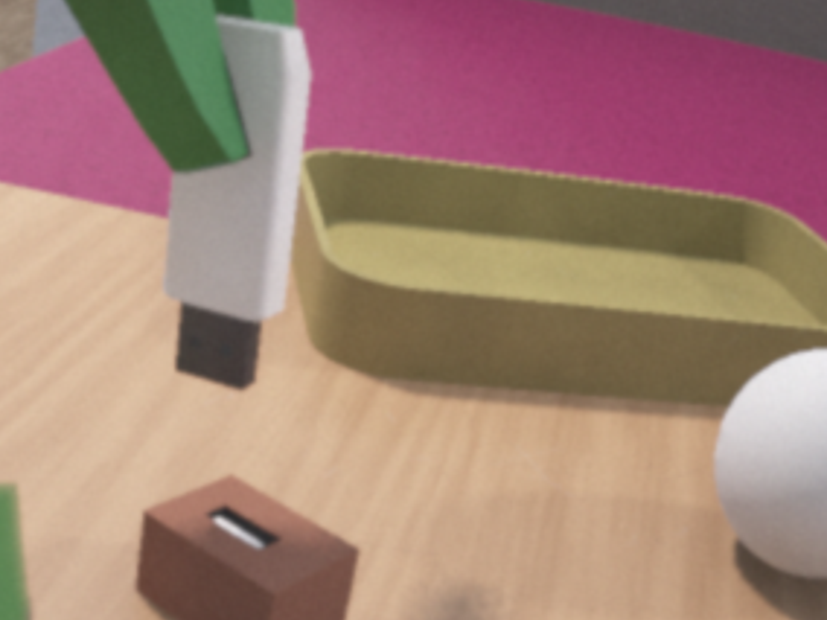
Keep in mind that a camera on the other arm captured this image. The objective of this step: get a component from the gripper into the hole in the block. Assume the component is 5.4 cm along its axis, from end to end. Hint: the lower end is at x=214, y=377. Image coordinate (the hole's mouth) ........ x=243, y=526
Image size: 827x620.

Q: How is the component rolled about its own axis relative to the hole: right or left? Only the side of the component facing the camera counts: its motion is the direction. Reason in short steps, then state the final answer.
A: Across its lower end, its midline runs from x=180, y=367 to x=249, y=388
Matched to the hole, that would run from x=186, y=365 to x=243, y=390
So it's rolled about 15° right
Answer: right
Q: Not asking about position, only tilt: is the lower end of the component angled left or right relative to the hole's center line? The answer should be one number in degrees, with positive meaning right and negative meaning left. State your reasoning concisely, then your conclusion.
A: Lower end at x=214, y=377
50 mm back along its center line: x=247, y=49
If it were straight, that would be at x=255, y=53
The difference has a component of 8.7 px left
At about 7.15 px/mm, that's 8.7 / 7.15 = 1.2 mm
Its tail end leans asin(1.2 / 50) = 1° that way, so its lower end points right
Answer: +1
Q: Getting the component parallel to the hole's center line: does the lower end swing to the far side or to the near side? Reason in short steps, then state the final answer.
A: Lower end at x=214, y=377
50 mm back along its center line: x=247, y=49
If it were straight, that would be at x=255, y=53
The difference has a component of 4.5 px to the far side
At about 1.42 px/mm, that's 4.5 / 1.42 = 3.2 mm
Its tail end leans asin(3.2 / 50) = 4° that way, so its lower end points to the near side
Answer: far side
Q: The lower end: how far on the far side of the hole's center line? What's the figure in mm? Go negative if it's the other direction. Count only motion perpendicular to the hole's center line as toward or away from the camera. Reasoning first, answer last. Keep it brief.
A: Lower end at x=214, y=377, hole at x=243, y=526
Gap along the axis ≈ 21.7 mm
Pushed straight in, it lands at x=198, y=499
Its miss has a component of 20.4 px to the far side
Scale that way ≈ 3.31 px/mm
Offset = 20.4 / 3.31 = 6.2 mm
Answer: +6.2
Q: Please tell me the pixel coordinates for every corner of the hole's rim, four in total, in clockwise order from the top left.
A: x=203, y=513, x=225, y=504, x=283, y=539, x=261, y=549
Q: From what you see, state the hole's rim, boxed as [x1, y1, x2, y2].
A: [203, 504, 283, 549]
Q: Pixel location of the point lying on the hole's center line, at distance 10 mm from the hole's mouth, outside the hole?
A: x=251, y=471
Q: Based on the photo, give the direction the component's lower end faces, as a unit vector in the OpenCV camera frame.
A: [-0.09, 0.95, 0.31]
